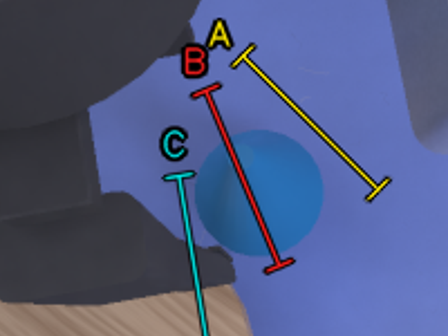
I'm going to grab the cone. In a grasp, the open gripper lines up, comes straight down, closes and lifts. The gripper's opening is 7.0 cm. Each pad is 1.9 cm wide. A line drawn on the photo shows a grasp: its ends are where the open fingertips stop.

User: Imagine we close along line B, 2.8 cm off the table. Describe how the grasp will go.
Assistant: It's held firmly, and lifts cleanly.
